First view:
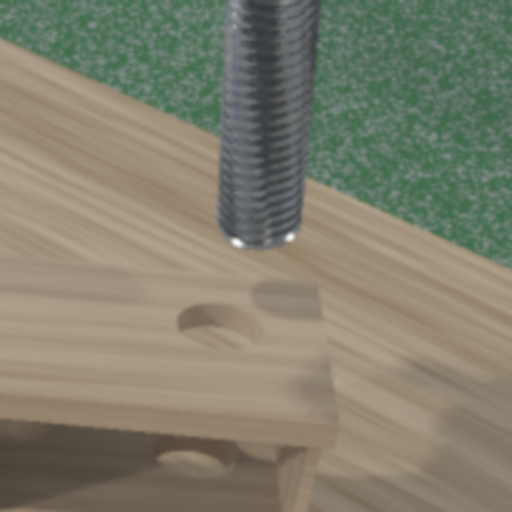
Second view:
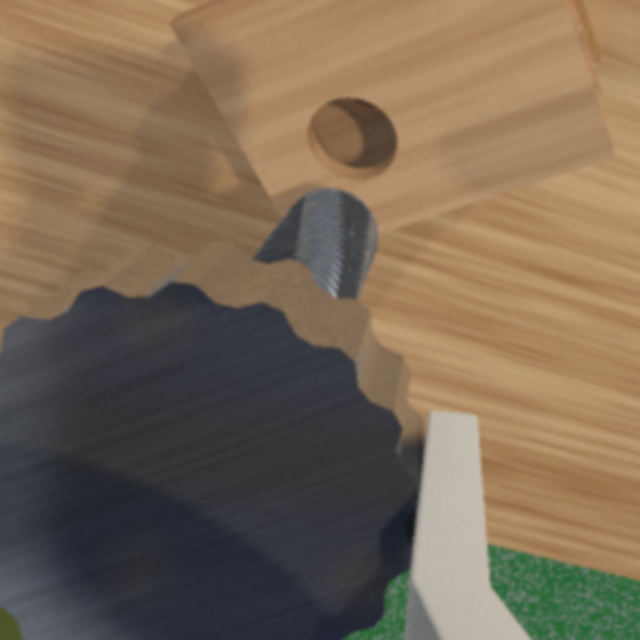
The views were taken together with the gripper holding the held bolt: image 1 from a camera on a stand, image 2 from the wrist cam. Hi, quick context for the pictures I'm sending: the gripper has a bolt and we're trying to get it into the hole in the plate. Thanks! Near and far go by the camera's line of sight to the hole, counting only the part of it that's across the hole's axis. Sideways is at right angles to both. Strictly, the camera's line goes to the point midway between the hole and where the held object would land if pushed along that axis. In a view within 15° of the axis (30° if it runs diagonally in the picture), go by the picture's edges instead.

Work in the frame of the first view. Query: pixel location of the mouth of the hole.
[220, 326]

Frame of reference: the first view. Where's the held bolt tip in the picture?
[258, 223]

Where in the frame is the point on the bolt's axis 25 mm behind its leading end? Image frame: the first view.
[264, 139]

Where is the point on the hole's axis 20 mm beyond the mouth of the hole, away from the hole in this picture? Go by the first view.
[234, 251]

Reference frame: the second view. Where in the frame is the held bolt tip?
[333, 232]

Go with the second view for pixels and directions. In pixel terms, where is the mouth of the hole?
[352, 140]

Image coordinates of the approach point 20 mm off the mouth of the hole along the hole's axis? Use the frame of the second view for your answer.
[338, 180]

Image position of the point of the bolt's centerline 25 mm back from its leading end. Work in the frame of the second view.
[314, 265]

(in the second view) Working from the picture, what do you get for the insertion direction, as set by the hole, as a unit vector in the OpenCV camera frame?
[0.00, -0.57, 0.82]

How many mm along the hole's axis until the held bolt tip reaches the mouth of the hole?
22.6 mm

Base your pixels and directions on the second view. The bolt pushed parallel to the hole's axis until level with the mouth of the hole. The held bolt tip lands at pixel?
[348, 183]

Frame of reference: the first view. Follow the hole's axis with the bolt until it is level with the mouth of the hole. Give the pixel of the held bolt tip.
[242, 307]

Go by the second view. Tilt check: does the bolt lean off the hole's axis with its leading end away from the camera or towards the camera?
Away

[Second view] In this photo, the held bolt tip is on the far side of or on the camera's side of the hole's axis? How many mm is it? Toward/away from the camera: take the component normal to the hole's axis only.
10.9 mm to the far side

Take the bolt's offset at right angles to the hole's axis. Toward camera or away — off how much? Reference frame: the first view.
10.3 mm away from the camera.

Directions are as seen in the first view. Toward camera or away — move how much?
10.3 mm toward the camera.
